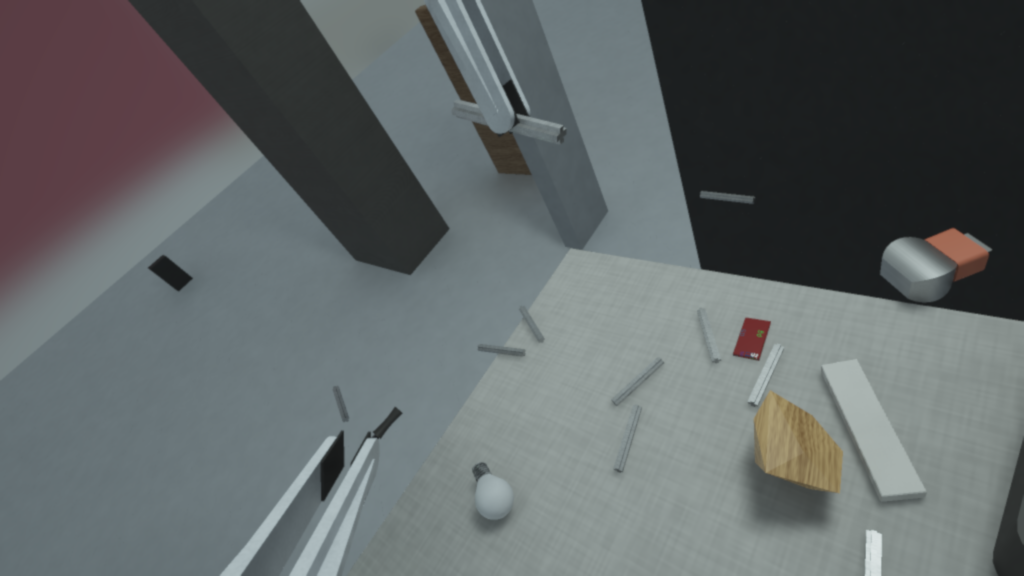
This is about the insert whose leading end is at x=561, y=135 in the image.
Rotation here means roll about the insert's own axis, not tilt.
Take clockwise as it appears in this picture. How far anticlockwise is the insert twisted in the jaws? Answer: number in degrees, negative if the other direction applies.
17
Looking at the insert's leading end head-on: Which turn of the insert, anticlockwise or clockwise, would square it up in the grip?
clockwise
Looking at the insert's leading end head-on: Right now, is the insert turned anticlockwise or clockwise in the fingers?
anticlockwise
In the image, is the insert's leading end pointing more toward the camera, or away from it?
toward
